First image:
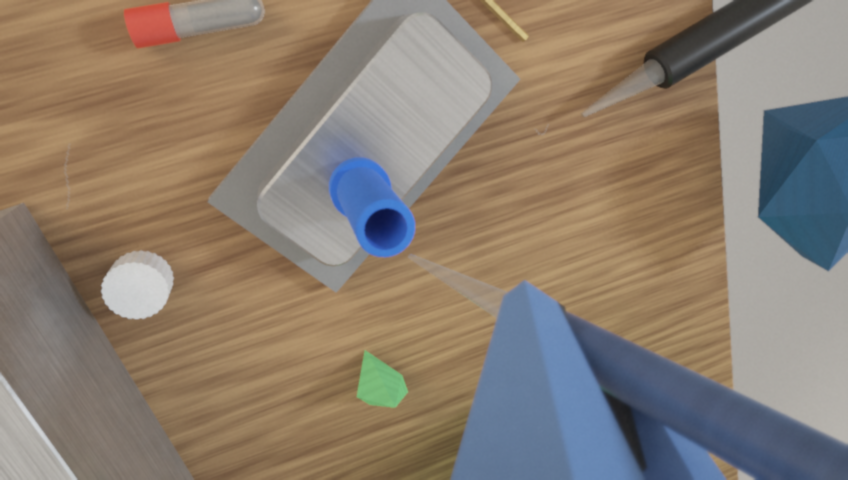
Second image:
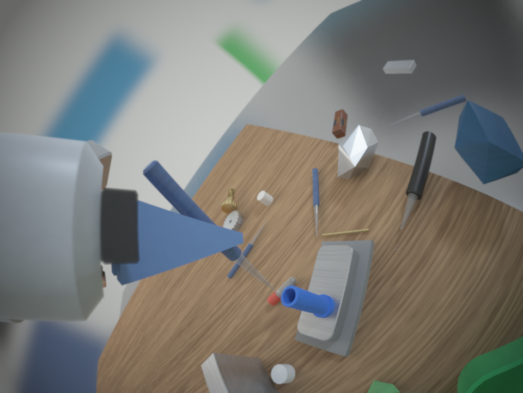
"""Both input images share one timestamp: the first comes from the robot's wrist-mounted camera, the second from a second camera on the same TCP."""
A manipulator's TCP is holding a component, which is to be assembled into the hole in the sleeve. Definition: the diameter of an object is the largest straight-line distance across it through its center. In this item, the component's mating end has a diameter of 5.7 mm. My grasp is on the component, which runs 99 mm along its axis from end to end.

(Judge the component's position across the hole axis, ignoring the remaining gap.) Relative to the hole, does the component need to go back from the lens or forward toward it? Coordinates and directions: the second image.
Back from the lens, 2 mm.
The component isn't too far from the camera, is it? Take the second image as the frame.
No, it isn't.
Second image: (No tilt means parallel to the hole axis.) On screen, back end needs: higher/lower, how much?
Lower, 13°
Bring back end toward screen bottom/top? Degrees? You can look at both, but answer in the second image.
Toward screen bottom, 13°
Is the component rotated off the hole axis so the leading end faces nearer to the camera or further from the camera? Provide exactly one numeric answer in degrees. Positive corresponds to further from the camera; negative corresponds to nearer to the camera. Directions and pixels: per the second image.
9
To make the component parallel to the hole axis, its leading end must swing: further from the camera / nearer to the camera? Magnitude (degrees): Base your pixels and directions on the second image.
9 degrees nearer
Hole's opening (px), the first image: (385, 229)
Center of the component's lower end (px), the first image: (410, 256)
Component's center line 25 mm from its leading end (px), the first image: (474, 290)
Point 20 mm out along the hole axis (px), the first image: (403, 256)
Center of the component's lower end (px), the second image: (274, 289)
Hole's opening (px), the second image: (289, 296)
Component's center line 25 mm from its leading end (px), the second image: (251, 270)
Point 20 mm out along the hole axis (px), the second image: (268, 288)
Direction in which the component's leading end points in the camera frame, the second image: [0.51, 0.69, 0.51]
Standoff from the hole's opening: 17 mm
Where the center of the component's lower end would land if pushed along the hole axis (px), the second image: (291, 295)
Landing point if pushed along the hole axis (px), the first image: (394, 232)
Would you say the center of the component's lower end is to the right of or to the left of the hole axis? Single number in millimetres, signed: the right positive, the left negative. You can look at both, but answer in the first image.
2
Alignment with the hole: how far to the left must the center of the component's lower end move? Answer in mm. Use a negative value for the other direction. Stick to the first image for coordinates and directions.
2
